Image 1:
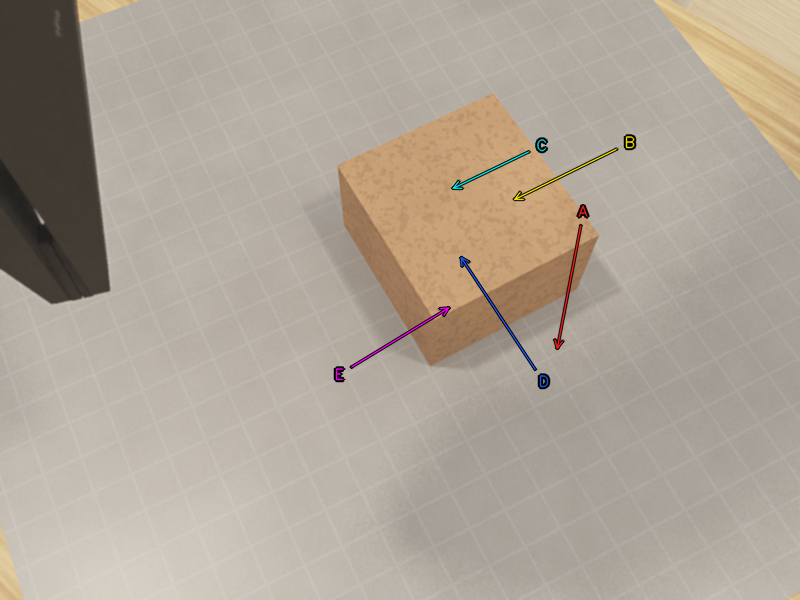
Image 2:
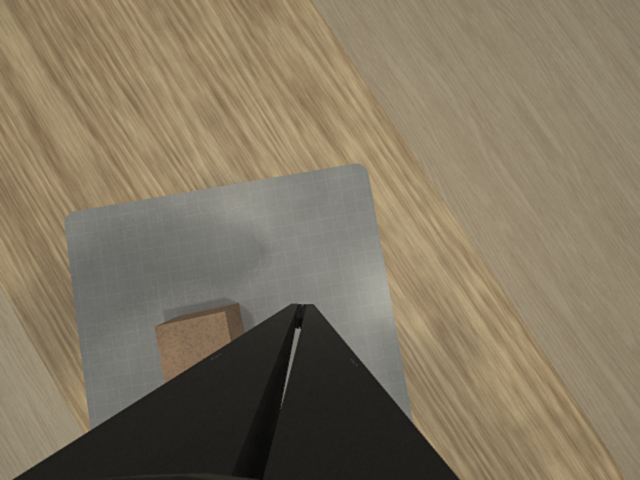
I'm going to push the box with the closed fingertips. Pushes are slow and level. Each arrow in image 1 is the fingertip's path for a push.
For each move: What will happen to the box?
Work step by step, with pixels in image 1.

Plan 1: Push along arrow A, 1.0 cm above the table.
Center of mass: [461, 229]
Path: [580, 225] to [557, 348]
Looking along the push, its line passes 5.2 cm left of the center of mass.
Pushing on the left turns it clockwise.
Answer: It slides, and turns clockwise by about 35° (seen from above).
